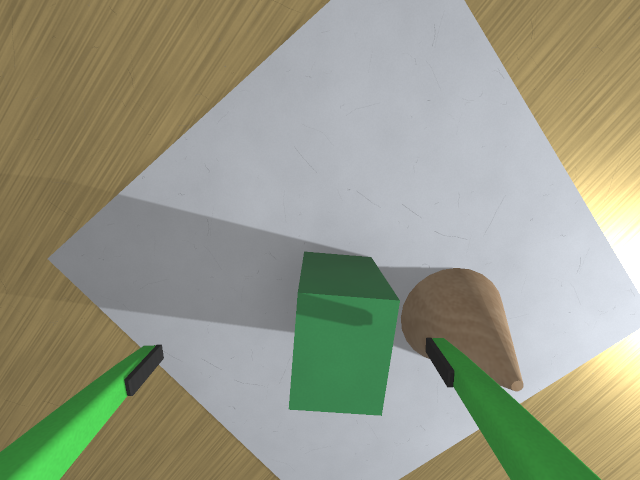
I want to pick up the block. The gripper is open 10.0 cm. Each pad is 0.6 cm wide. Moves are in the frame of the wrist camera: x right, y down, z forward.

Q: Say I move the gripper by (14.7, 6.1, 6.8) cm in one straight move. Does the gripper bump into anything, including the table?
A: Yes.

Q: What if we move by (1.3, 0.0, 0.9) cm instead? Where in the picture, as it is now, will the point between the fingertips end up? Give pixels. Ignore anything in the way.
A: (327, 339)

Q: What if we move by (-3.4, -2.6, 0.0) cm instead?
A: (206, 280)

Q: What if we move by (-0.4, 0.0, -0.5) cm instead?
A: (281, 352)
